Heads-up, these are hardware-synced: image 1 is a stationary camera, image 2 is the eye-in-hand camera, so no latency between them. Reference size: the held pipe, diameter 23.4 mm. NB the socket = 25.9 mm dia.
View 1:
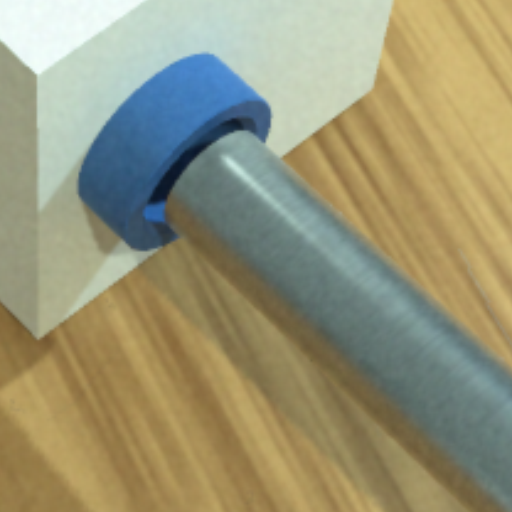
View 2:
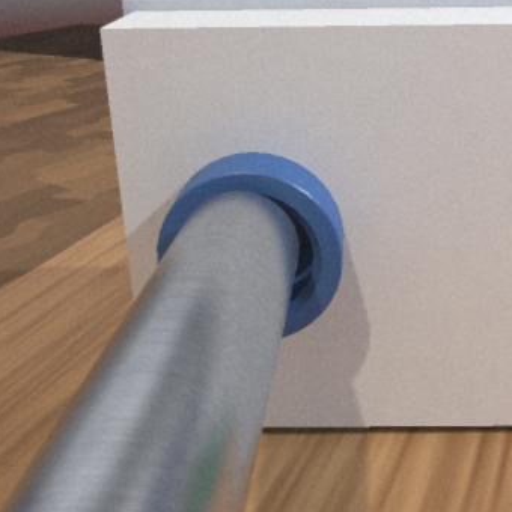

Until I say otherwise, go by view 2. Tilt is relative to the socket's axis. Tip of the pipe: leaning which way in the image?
Right

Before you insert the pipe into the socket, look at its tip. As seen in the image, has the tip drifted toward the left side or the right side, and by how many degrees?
The right side, 2 degrees

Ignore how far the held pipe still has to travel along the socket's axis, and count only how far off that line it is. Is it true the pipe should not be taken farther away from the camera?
No

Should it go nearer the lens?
No

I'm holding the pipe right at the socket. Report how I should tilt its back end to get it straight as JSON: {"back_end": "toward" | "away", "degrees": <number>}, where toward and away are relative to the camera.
{"back_end": "away", "degrees": 2}

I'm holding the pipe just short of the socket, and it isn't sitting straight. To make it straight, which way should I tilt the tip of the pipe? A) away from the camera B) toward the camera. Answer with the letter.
B
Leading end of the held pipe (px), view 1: (210, 179)
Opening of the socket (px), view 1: (200, 176)
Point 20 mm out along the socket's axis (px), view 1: (273, 245)
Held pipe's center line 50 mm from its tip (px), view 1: (400, 355)
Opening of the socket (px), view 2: (249, 261)
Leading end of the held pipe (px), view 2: (240, 247)
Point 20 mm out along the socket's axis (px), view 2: (236, 305)
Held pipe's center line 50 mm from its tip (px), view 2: (189, 370)
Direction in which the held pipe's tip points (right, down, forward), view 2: [0.02, -0.34, 0.94]
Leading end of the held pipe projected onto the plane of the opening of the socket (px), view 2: (242, 240)
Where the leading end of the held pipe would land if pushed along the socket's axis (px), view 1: (197, 167)
